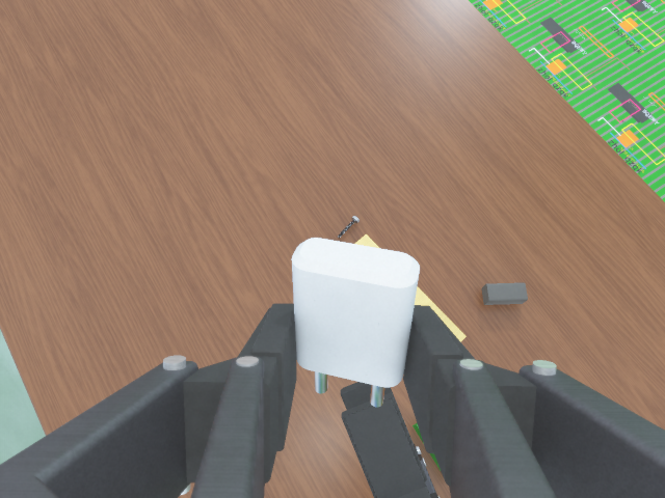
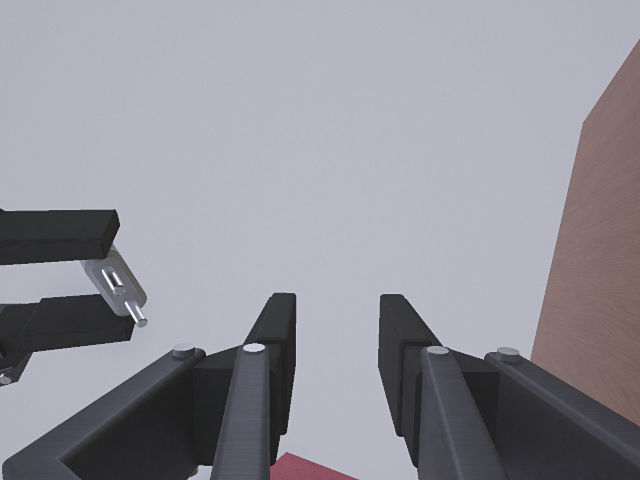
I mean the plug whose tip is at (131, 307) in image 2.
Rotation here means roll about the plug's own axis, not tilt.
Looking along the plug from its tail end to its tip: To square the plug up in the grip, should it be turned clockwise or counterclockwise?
counterclockwise
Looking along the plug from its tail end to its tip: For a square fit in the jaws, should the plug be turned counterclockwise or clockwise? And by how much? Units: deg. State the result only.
15° counterclockwise
